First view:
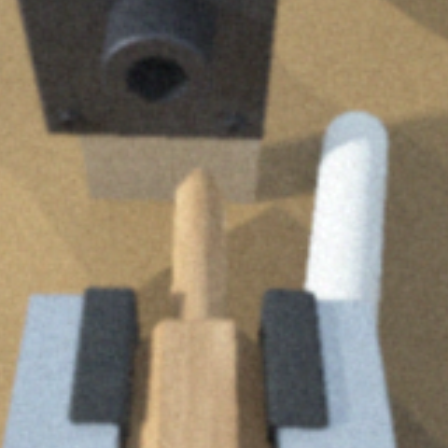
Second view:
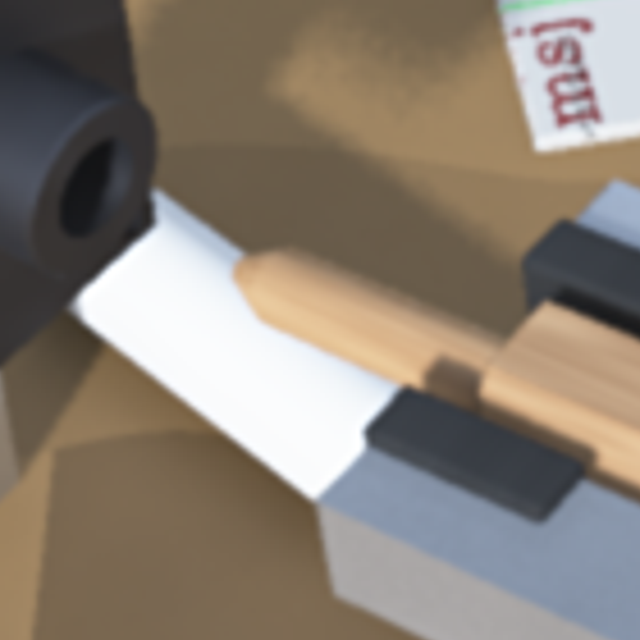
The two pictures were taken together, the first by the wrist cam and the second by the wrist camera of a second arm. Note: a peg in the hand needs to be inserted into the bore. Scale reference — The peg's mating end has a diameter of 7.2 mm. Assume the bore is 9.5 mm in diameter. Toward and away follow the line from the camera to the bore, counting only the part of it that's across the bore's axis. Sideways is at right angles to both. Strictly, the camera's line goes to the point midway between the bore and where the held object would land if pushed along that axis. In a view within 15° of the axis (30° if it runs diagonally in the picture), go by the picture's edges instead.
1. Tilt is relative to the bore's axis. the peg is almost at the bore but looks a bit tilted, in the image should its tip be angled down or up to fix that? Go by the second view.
its tip should be angled up.
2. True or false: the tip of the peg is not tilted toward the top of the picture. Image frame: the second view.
True
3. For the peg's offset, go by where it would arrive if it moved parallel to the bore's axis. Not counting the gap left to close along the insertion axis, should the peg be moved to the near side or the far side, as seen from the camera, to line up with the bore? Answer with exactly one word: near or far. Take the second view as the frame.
near
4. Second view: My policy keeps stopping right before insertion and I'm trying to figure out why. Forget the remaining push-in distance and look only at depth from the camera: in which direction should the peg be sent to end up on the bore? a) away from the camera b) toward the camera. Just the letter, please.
b
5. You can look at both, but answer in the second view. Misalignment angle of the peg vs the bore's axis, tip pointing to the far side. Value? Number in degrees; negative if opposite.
2.6
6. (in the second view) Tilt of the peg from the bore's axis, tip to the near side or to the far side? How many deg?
2.6° to the far side
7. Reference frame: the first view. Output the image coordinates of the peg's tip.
[200, 174]
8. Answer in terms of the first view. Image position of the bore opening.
[156, 80]
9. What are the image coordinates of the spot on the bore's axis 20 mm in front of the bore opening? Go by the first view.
[145, 184]
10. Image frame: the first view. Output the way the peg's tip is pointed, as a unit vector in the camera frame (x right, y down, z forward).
[0.04, -0.77, 0.64]
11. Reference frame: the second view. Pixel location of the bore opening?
[96, 188]
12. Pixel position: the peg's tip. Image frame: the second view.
[240, 269]
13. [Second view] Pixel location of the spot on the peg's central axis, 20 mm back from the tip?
[420, 348]
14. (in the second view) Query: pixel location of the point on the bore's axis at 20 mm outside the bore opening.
[272, 283]
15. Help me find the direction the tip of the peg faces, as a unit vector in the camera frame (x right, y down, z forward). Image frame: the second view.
[-0.82, -0.26, 0.51]
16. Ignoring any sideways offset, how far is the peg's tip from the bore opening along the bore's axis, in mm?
9.3 mm
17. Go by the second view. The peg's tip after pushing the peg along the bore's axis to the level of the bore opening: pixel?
[161, 227]
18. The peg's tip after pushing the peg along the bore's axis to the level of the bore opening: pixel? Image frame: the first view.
[202, 129]
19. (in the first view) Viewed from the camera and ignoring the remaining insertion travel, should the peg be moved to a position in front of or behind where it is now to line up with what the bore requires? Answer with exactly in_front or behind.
in_front
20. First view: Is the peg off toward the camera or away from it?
away
